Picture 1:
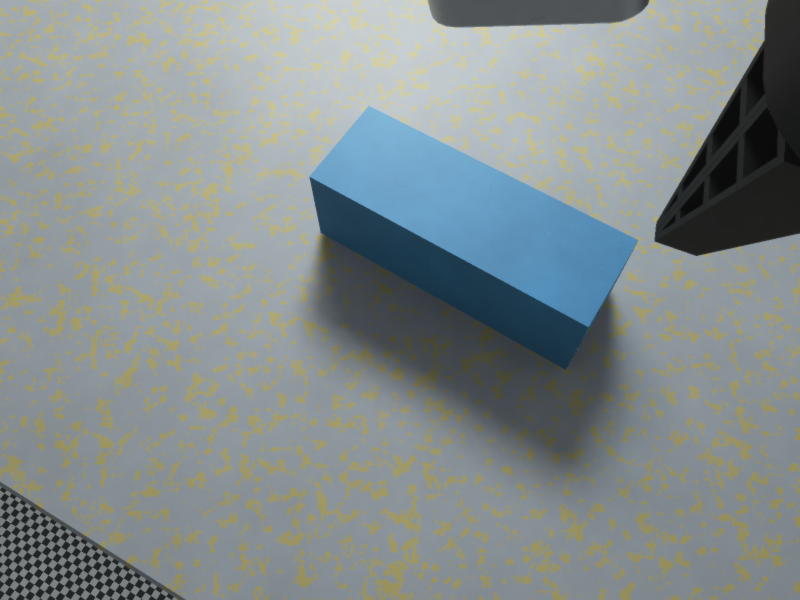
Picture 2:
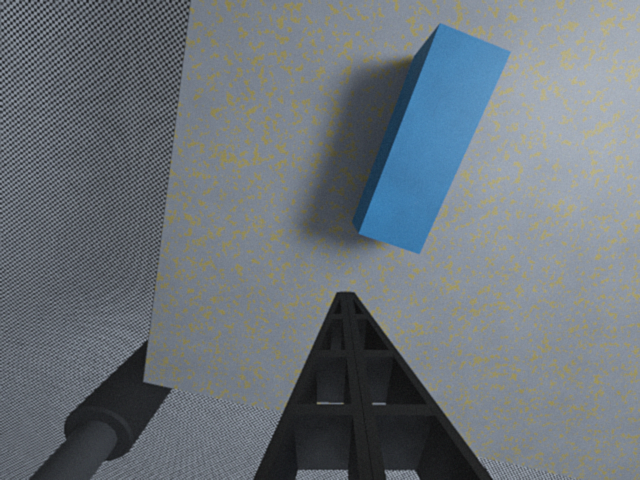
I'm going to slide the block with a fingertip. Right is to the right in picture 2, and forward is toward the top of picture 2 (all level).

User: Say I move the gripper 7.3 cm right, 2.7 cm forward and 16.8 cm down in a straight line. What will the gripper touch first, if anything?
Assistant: The block
